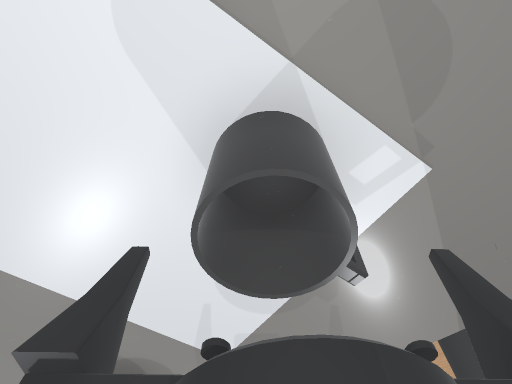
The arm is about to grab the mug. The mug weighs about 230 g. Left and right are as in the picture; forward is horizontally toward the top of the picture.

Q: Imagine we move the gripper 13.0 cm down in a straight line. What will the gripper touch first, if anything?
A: The mug
